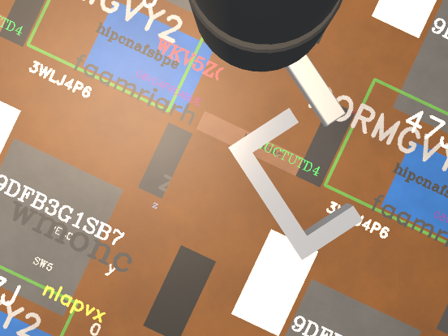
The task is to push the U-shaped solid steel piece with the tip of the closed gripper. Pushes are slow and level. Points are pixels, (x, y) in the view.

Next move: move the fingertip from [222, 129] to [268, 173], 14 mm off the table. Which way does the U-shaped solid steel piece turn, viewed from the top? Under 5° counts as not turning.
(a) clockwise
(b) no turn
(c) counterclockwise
b
